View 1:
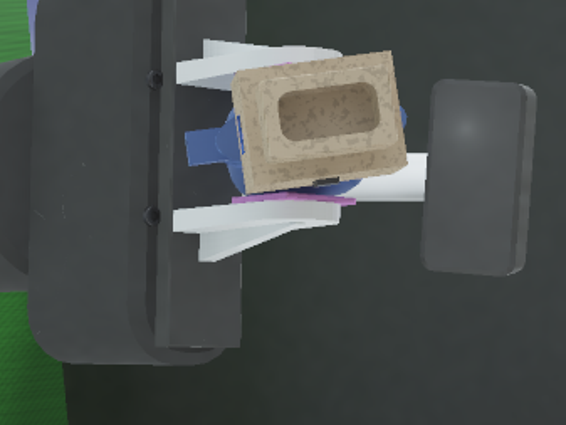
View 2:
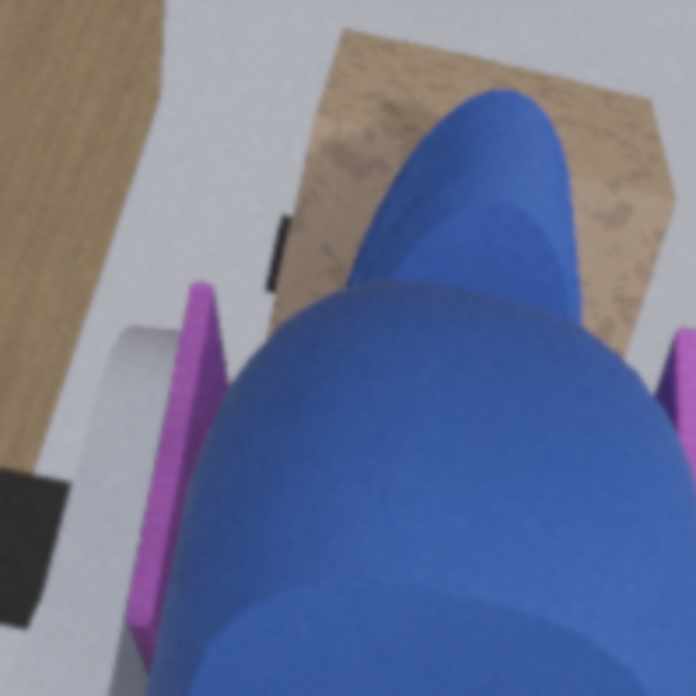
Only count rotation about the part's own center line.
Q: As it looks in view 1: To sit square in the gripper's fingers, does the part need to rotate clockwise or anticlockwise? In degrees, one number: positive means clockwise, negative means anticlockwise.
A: 9
